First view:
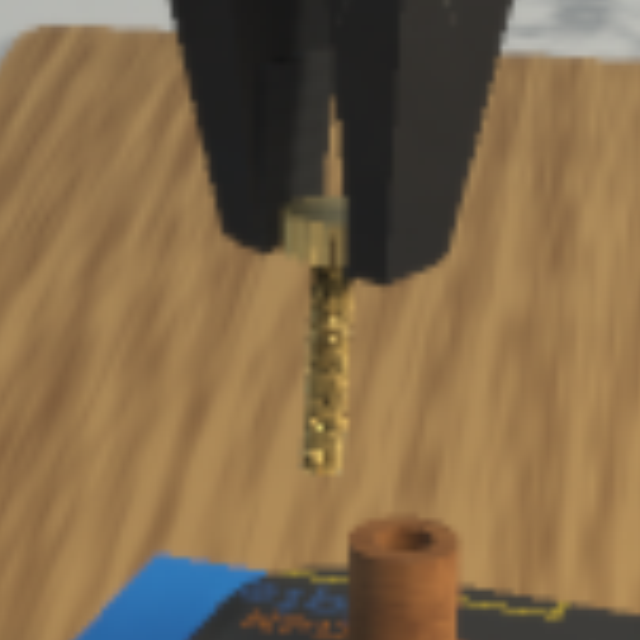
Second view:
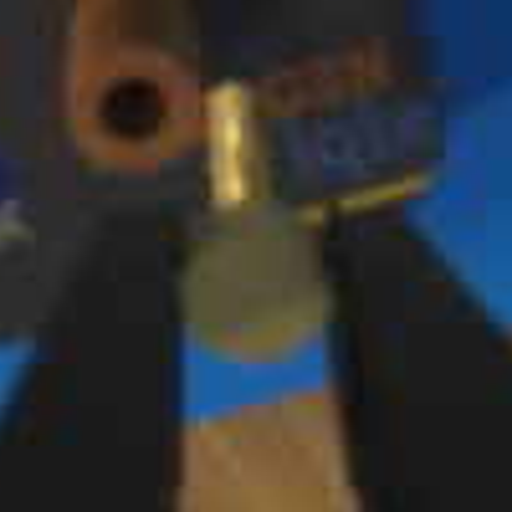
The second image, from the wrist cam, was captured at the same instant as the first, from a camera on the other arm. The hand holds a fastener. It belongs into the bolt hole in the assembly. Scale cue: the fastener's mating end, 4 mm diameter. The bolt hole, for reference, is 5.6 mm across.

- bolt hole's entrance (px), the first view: (404, 539)
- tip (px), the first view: (322, 468)
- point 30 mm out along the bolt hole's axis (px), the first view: (412, 234)
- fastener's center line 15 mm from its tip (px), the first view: (330, 314)
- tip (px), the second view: (235, 107)
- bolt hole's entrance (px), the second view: (133, 110)
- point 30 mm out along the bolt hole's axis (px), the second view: (130, 311)
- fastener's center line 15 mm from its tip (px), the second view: (246, 215)
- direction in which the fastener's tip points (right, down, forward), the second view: [-0.01, -0.35, 0.94]
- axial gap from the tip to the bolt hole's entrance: 6.1 mm
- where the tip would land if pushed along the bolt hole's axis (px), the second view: (232, 74)
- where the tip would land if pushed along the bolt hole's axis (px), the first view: (321, 528)
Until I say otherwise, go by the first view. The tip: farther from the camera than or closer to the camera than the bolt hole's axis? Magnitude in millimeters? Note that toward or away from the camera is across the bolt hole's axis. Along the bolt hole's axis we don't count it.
2.0 mm farther
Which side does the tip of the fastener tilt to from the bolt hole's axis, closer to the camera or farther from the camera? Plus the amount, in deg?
3° closer
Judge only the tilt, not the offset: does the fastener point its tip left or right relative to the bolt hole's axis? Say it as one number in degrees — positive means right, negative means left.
-2
